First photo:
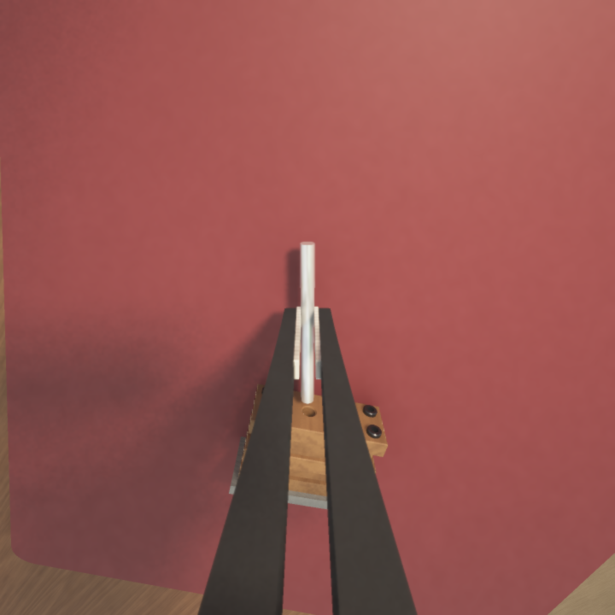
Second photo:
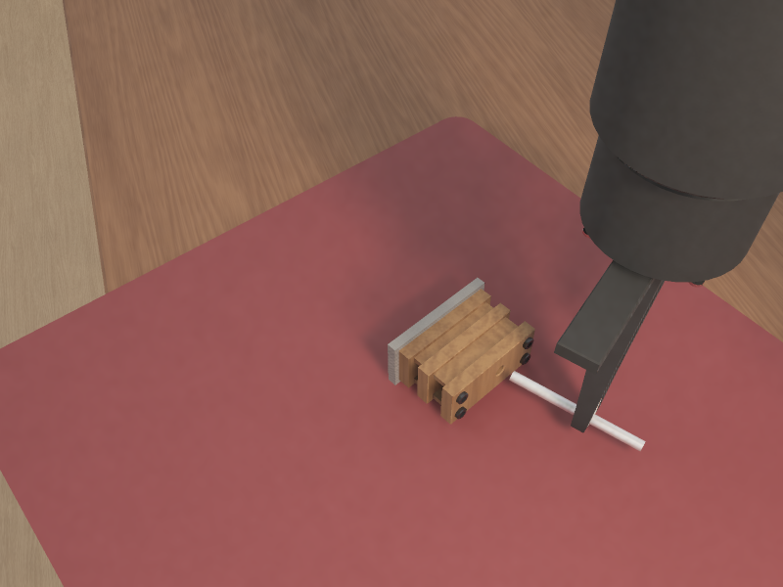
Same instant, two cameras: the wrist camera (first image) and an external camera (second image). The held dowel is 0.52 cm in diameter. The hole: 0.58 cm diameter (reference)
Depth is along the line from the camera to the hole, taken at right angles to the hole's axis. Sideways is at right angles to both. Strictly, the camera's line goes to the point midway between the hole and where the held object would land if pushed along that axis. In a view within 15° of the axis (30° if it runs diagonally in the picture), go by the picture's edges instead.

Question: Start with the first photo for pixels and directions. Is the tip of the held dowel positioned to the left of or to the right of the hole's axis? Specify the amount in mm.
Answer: 2.1 mm left
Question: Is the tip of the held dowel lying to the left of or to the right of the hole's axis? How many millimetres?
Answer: 2.1 mm left
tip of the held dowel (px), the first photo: (307, 399)
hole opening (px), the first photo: (309, 411)
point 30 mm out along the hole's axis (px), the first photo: (326, 353)
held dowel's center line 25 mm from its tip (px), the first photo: (307, 348)
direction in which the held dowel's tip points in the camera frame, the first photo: [0.00, 0.91, 0.41]
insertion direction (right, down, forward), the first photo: [-0.23, 0.87, 0.44]
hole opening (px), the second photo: (500, 370)
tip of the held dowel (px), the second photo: (512, 375)
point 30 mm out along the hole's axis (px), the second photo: (548, 408)
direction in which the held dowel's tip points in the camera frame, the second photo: [-0.83, -0.45, 0.33]
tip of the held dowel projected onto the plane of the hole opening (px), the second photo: (503, 368)
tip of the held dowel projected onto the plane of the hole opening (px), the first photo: (304, 409)
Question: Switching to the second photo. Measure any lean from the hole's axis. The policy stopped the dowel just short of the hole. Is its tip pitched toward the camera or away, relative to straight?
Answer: Its tip is pitched toward the camera.
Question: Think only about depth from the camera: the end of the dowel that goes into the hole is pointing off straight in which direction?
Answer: Toward the camera
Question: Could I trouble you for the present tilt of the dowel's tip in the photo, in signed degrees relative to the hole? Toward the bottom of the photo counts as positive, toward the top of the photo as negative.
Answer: +10°
